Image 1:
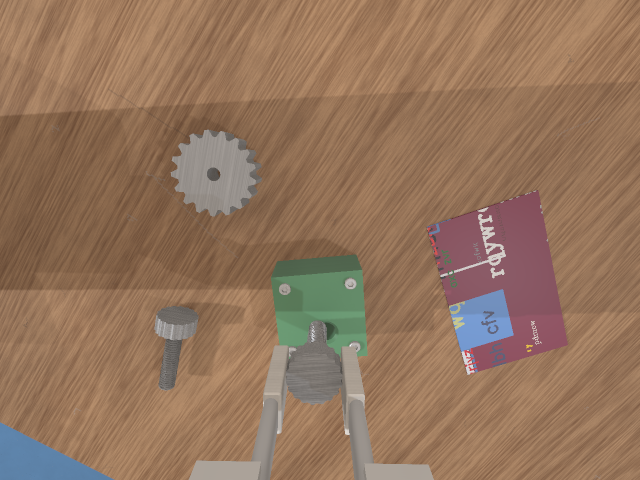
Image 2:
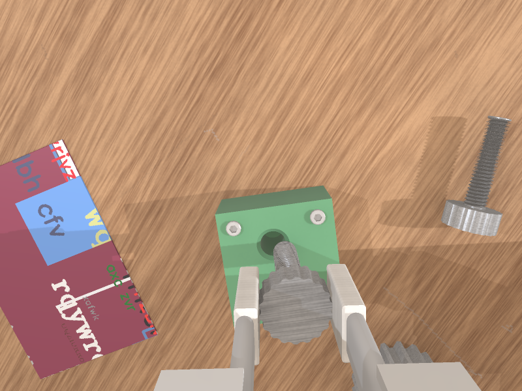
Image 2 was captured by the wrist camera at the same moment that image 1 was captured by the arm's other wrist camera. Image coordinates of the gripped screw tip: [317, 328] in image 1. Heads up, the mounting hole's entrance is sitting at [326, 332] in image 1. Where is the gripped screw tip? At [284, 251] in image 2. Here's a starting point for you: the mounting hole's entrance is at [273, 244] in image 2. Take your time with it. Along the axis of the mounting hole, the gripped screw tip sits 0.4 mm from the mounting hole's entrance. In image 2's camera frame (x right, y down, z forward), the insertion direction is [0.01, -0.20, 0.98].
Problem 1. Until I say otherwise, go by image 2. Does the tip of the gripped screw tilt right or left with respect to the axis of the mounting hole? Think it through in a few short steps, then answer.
Tip at [284, 251]
30 mm back along its center line: [292, 292]
If it were straight, that would be at [288, 285]
The difference has a component of 3.3 px right
At about 3.63 px/mm, that's 3.3 / 3.63 = 0.9 mm
Its tail end leans asin(0.9 / 30) = 2° that way, so its tip points left
=> left
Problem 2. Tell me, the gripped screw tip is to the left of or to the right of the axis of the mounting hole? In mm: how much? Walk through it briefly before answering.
Tip at [284, 251], mounting hole at [273, 244]
Gap along the axis ≈ 0.4 mm
Pushed straight in, it lands at [284, 251]
Its miss has a component of 10.8 px right
Scale that way ≈ 2.95 px/mm
Offset = 10.8 / 2.95 = 3.7 mm
=> right, 3.7 mm
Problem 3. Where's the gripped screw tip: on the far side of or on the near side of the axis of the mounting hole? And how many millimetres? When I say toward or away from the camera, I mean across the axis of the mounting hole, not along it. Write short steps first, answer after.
Image 2: tip at [284, 251], mounting hole at [273, 244]
Image 1: tip at [317, 328], mounting hole at [326, 332]
Let g be the gap along the axis, d the offset away from image 2's camera, and s the offset to the right in image 2
s ≈ 3.7 mm
In image 2 it looks 2.5 mm out along the axis: 0.3 g + 0.95 d - 0.04 s = 2.5
In image 1 it looks -2.1 mm out along the axis: 0.48 g - 0.88 d - 0.02 s = -2.1
Solving: g = 0.6 mm, d = 2.6 mm
=> far side, 2.6 mm
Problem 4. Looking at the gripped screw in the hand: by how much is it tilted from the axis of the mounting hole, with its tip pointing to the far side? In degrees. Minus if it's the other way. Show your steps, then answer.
Tip at [284, 251]
30 mm back along its center line: [292, 292]
If it were straight, that would be at [288, 285]
The difference has a component of 7.0 px to the far side
At about 3.4 px/mm, that's 7.0 / 3.4 = 2.1 mm
Its tail end leans asin(2.1 / 30) = 4° that way, so its tip points to the near side
=> -4
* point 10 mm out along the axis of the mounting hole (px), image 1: [326, 344]
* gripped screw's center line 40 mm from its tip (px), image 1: [314, 378]
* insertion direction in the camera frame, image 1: [0.00, -0.25, 0.97]
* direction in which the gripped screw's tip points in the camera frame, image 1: [0.03, -0.18, 0.98]
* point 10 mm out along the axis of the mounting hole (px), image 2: [273, 254]
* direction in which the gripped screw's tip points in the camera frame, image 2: [-0.02, -0.26, 0.96]
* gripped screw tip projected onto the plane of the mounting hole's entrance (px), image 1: [317, 327]
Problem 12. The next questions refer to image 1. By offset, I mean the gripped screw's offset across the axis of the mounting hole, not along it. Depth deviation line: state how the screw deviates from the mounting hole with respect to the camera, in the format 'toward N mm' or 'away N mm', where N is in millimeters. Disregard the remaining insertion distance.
toward 2.6 mm
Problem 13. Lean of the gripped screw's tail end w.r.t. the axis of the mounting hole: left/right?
left
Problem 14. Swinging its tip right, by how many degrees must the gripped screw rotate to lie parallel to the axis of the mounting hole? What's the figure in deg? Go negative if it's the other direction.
-2
